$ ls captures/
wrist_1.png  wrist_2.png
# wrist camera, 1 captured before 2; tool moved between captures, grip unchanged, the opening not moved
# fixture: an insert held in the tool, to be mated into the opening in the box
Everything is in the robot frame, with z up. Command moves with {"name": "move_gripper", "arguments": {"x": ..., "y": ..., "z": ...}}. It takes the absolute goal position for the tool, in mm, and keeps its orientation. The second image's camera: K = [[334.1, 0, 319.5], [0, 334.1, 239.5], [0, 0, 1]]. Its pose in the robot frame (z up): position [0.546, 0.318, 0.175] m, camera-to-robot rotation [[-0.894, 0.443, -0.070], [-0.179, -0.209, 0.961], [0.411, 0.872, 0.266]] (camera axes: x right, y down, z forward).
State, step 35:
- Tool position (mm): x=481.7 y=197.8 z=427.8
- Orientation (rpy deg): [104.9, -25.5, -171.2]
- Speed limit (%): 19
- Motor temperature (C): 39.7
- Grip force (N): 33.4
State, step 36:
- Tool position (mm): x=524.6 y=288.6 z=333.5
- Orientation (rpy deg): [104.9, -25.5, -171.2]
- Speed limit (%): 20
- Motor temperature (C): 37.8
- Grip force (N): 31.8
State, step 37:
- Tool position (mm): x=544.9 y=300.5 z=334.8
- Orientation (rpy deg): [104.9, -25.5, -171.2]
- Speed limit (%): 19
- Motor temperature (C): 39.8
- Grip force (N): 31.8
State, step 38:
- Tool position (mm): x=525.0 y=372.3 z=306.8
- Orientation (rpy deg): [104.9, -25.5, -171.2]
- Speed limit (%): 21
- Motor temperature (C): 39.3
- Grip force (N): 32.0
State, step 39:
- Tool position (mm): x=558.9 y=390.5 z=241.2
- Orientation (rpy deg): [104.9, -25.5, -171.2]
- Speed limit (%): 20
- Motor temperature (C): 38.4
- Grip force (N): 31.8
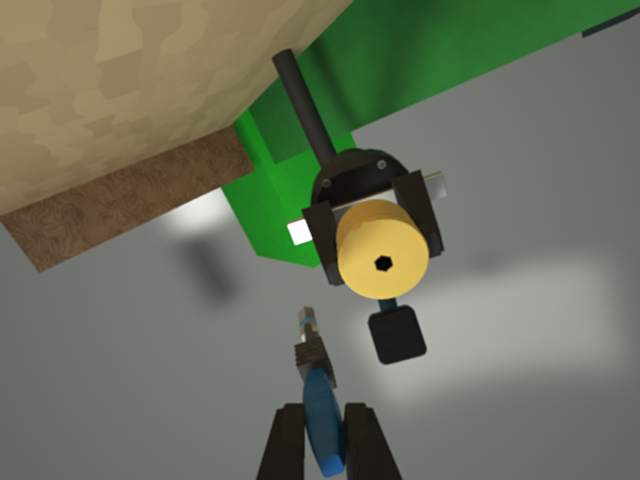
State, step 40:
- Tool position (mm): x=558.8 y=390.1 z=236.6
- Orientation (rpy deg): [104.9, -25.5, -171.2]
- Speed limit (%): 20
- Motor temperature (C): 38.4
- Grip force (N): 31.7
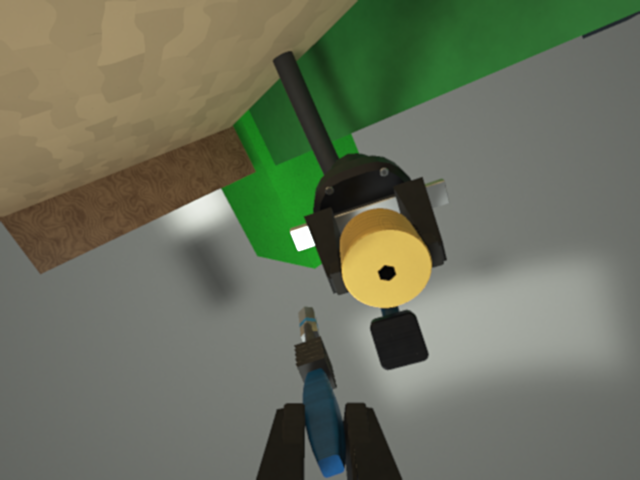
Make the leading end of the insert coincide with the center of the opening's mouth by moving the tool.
{"name": "move_gripper", "arguments": {"x": 522.9, "y": 390.7, "z": 237.8}}

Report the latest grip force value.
31.7 N
